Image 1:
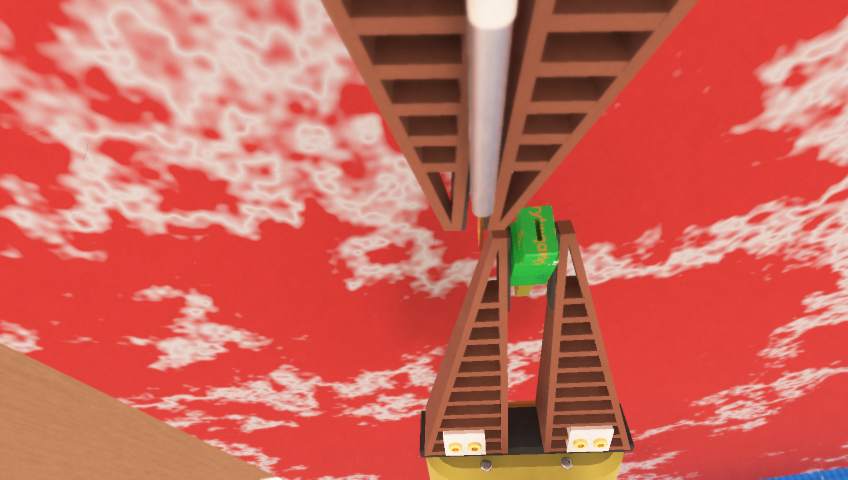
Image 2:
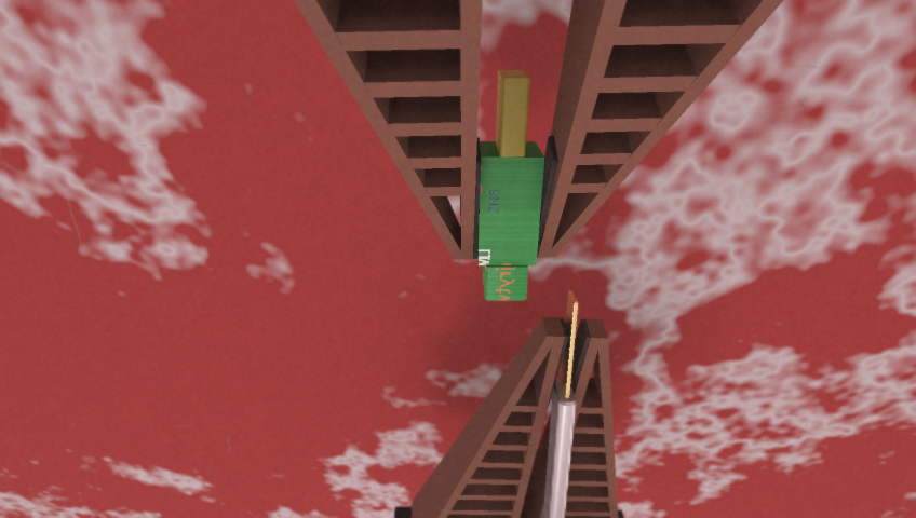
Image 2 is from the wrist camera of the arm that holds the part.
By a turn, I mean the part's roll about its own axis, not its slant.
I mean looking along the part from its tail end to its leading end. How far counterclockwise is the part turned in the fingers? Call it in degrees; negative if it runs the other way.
-1
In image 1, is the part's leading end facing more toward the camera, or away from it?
toward
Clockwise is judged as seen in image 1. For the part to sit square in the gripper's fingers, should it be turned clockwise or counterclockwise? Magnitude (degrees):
1 degree clockwise
